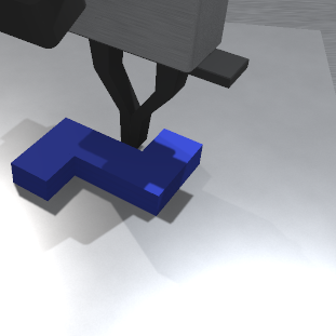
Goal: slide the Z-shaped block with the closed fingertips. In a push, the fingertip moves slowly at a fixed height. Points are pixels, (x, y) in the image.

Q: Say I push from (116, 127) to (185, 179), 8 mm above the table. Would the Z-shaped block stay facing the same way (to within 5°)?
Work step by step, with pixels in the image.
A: In the image, it goes mostly right.
The center of mass is at (108, 163).
The push's line passes above the center of mass.
Pushing right, above the center of mass, turns it clockwise.
Answer: No.
